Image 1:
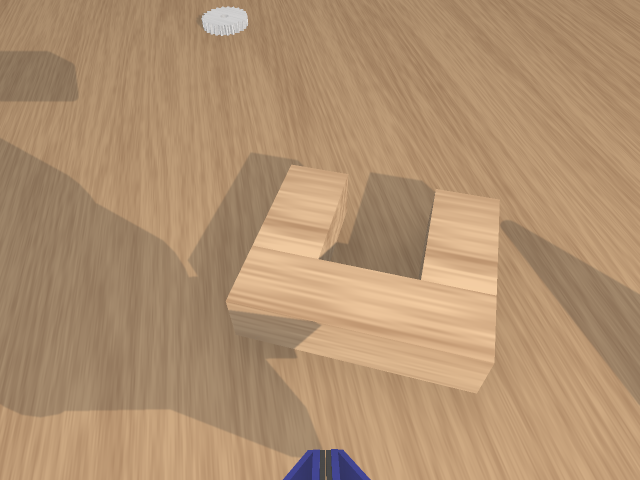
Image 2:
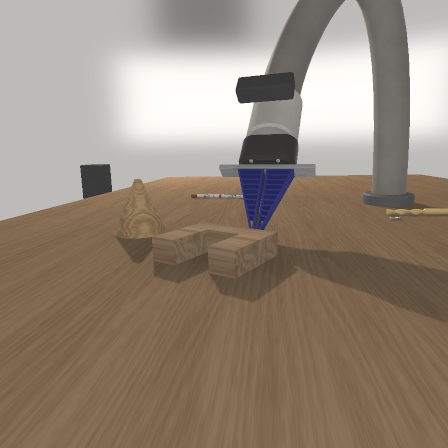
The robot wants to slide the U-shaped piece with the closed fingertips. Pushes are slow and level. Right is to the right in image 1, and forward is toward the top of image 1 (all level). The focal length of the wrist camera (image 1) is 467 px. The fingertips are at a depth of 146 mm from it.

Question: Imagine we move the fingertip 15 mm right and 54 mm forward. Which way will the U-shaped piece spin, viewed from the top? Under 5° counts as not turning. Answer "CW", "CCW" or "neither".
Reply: neither

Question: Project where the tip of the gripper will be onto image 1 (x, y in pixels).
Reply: (362, 316)

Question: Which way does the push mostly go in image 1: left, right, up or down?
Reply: up

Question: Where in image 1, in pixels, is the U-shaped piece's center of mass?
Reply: (370, 274)

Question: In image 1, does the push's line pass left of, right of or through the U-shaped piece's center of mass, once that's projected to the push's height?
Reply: Through it
